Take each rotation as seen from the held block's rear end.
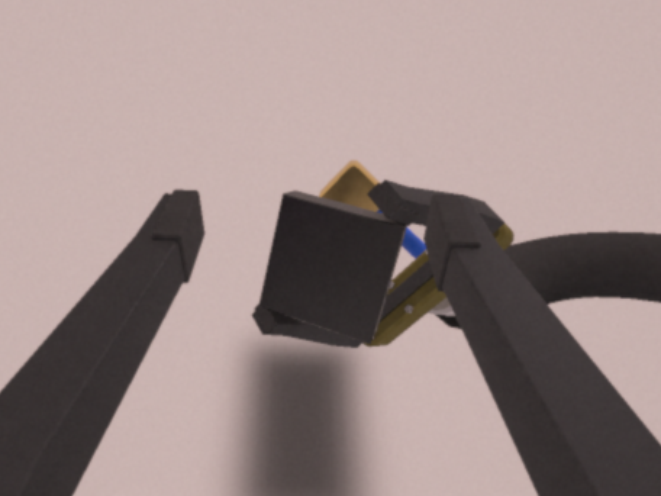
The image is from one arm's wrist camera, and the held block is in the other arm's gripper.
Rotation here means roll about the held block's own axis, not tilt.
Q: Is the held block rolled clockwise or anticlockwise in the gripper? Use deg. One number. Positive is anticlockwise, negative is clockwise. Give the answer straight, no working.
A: -30
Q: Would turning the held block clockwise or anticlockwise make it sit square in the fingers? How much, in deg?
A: Anticlockwise, 30°
